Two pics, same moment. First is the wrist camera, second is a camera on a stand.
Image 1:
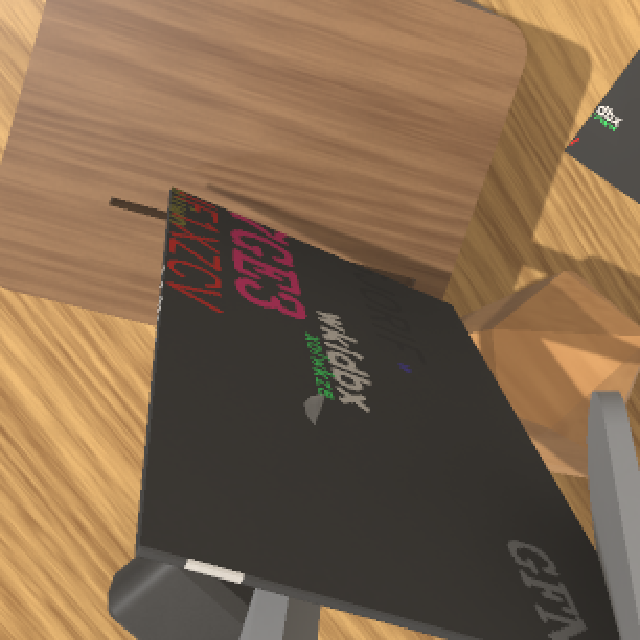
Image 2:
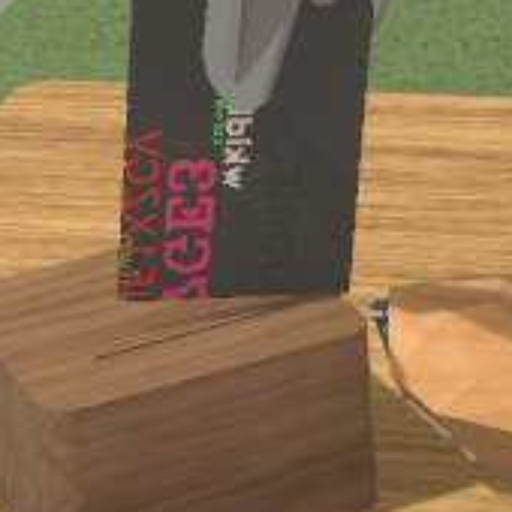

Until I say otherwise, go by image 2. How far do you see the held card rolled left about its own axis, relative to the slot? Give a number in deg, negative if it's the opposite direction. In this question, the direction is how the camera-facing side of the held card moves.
11
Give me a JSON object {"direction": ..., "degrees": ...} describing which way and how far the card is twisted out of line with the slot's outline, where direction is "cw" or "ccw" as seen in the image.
{"direction": "cw", "degrees": 11}
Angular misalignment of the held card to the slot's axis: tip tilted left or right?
Left
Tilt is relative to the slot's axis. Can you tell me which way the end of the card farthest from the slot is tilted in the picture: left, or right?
Right
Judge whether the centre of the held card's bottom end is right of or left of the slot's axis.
Right
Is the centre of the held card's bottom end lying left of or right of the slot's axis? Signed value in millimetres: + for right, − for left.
6.9
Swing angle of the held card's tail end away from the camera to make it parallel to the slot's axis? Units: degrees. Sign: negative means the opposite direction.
-3
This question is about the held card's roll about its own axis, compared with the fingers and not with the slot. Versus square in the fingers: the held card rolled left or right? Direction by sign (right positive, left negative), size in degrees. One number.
-31
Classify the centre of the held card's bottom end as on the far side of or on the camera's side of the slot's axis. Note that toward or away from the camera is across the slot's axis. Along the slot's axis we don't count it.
Far side
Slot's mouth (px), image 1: [267, 243]
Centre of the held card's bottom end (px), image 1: [319, 250]
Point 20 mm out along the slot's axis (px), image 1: [257, 286]
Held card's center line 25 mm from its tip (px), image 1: [339, 315]
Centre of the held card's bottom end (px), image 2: [234, 296]
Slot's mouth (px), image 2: [206, 328]
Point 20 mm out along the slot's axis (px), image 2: [199, 248]
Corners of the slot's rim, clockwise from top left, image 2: [96, 357], [310, 298], [313, 301], [98, 359]
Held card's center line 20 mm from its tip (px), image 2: [239, 214]
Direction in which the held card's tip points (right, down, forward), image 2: [-0.07, 0.91, 0.42]
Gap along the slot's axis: 4.6 mm
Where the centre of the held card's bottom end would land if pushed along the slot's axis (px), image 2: [235, 314]
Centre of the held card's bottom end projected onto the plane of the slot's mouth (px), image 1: [319, 242]
